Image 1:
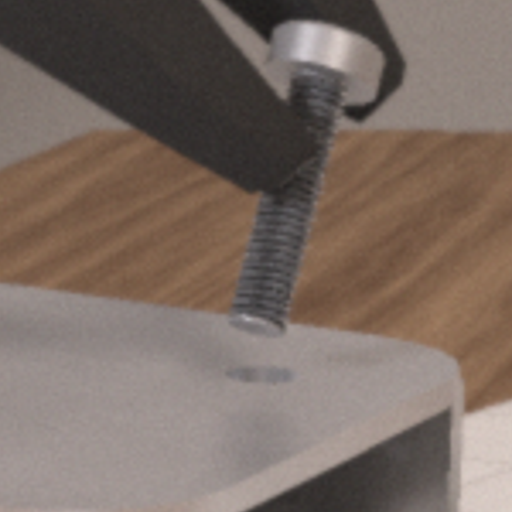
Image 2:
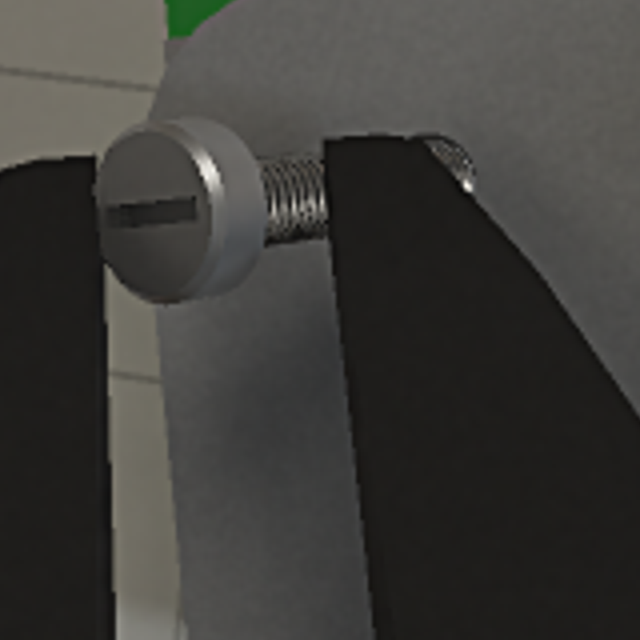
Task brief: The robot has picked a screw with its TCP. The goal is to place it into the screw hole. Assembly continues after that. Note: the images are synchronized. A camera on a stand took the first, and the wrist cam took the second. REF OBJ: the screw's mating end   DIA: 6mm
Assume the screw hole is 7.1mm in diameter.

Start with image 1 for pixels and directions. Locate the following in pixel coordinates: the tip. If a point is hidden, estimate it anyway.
[255, 328]
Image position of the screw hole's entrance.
[263, 374]
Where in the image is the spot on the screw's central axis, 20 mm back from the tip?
[304, 139]
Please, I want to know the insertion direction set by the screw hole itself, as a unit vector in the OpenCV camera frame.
[-0.07, 0.96, 0.26]
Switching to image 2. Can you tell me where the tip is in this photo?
[442, 182]
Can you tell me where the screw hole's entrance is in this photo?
[427, 179]
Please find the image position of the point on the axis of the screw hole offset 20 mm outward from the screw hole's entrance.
[388, 188]
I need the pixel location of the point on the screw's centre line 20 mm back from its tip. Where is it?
[263, 201]
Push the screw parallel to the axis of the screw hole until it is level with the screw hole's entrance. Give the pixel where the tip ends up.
[450, 179]
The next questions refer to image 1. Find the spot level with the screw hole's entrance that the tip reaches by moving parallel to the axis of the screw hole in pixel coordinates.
[254, 377]
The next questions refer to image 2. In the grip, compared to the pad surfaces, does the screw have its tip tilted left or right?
right
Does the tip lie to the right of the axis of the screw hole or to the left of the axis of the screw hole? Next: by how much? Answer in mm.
1.7 mm right
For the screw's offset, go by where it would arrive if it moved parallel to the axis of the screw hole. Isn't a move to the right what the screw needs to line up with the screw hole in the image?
No
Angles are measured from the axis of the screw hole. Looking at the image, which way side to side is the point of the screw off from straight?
Right
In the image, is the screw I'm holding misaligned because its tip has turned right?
Yes
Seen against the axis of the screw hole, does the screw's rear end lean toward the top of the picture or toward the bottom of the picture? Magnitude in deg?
2° down
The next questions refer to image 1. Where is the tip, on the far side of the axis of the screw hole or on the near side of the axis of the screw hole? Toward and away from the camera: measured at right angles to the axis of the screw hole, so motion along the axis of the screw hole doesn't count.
near side
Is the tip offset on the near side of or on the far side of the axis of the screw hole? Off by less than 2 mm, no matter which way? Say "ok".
ok
